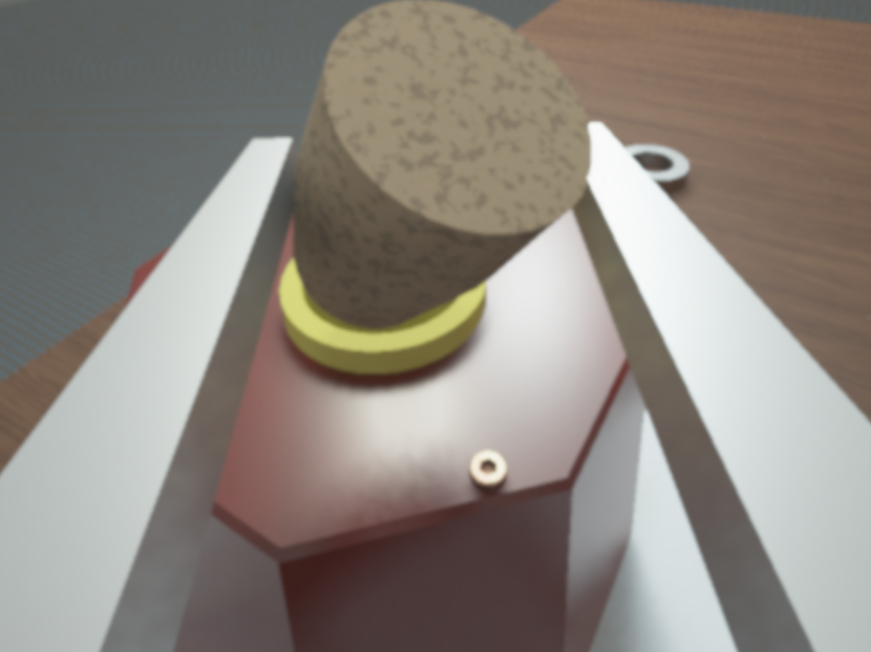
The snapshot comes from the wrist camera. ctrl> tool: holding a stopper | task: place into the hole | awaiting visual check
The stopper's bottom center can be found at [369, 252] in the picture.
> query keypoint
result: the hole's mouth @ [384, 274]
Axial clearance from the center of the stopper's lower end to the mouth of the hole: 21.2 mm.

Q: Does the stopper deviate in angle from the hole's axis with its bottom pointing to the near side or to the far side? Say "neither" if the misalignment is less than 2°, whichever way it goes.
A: far side
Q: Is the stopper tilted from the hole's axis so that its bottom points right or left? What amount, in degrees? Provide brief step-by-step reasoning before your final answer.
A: Bottom at [369, 252]
30 mm back along its center line: [436, 147]
If it were straight, that would be at [353, 77]
The difference has a component of 73.6 px right
At about 7.43 px/mm, that's 73.6 / 7.43 = 9.9 mm
Its tail end leans asin(9.9 / 30) = 19° that way, so its bottom points left
=> 19° left
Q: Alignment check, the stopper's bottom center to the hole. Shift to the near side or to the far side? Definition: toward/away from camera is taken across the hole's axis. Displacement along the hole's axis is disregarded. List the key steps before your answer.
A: Bottom at [369, 252], hole at [384, 274]
Gap along the axis ≈ 21.2 mm
Pushed straight in, it lands at [378, 356]
Its miss has a component of 79.9 px to the near side
Scale that way ≈ 3.73 px/mm
Offset = 79.9 / 3.73 = 21.4 mm
=> far side
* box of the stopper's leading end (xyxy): [292, 186, 439, 329]
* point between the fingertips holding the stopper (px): [428, 155]
